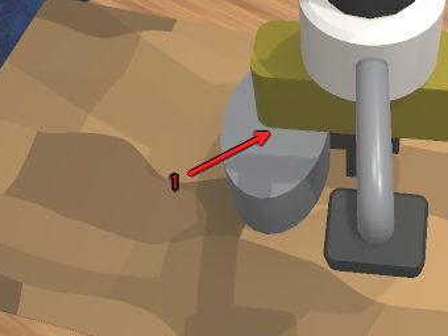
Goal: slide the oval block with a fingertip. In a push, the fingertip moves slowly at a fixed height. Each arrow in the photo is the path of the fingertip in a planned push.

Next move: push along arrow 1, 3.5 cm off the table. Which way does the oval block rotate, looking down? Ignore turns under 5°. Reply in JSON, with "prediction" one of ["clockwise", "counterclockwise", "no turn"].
{"prediction": "no turn"}
